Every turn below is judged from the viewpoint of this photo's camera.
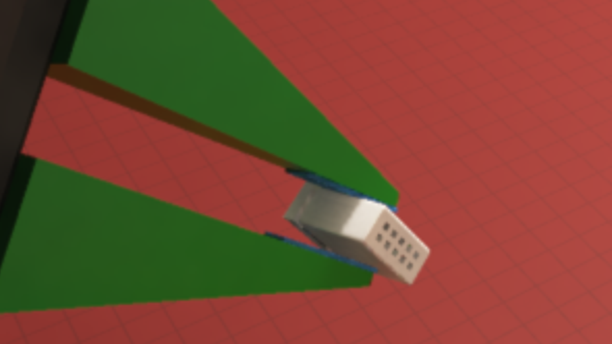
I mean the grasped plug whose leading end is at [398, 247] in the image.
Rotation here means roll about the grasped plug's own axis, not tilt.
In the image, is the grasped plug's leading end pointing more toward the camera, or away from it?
Toward
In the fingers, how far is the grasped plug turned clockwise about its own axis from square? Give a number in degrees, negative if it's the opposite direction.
17
